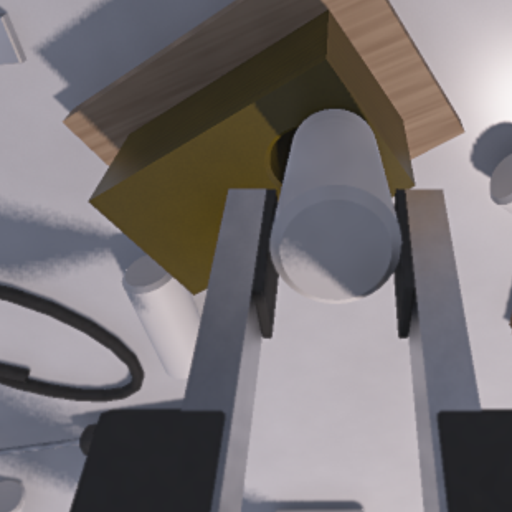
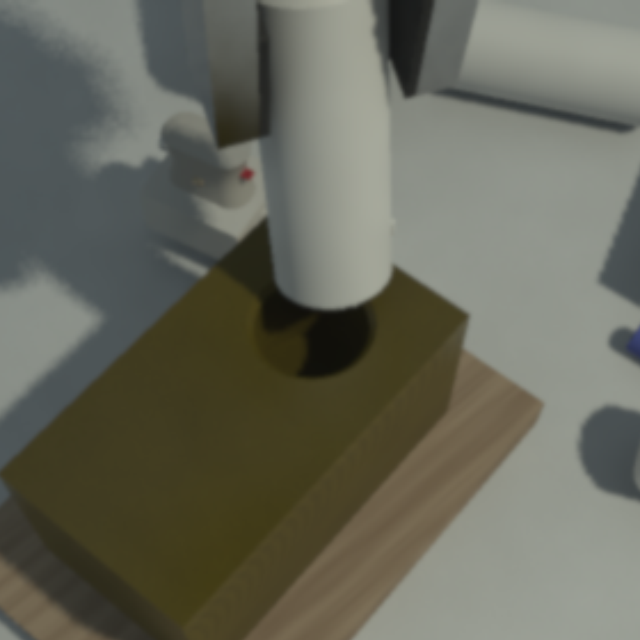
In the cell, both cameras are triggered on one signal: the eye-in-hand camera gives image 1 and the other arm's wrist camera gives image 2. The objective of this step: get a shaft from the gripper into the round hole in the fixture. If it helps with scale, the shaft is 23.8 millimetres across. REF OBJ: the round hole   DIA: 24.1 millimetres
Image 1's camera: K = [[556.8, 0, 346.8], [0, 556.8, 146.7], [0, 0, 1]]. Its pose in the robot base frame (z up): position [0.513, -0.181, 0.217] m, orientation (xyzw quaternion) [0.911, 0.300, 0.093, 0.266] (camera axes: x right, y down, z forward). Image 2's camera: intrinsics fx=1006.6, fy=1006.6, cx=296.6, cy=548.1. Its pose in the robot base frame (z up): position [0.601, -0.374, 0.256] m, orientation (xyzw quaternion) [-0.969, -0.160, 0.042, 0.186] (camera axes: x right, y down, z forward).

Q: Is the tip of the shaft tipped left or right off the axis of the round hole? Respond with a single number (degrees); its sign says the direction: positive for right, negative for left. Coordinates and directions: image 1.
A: 0
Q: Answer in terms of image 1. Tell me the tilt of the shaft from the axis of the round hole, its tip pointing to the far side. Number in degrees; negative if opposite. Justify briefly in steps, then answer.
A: If it were straight, the shaft would be seen about 33° from end-on
It's seen about 17° from end-on
Its back end leans 33 - 17 = 16° to the near side, so its tip points to the far side
Answer: 16
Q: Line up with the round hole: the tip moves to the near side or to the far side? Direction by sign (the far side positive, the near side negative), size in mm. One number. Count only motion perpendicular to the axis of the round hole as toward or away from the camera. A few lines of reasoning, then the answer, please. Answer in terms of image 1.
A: Image 1: tip at [334, 148], round hole at [310, 164]
Image 2: tip at [333, 277], round hole at [311, 323]
Let g be the gap along the axis, d the offset away from image 1's camera, and s the offset to the right in image 1
s ≈ 6.7 mm
In image 1 it looks -5.0 mm out along the axis: 0.57 g + 0.82 d - 0.03 s = -5.0
In image 2 it looks 9.1 mm out along the axis: 0.57 g - 0.8 d + 0.19 s = 9.1
Solving: g = 2.8 mm, d = -7.8 mm
Answer: 7.8
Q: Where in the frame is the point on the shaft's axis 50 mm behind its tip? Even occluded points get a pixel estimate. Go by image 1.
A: [335, 223]
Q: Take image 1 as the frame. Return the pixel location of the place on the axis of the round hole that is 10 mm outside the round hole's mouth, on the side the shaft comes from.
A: [308, 184]
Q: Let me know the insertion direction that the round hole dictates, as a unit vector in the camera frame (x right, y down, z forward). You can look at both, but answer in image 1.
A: [-0.01, -0.54, 0.84]
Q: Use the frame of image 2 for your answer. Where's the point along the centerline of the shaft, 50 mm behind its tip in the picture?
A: [316, 33]
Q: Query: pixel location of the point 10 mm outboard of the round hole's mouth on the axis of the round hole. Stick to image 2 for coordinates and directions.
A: [311, 294]
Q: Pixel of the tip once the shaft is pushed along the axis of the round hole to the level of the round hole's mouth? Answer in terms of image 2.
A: [333, 286]
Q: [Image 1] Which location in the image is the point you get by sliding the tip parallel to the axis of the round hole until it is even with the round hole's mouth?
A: [334, 143]
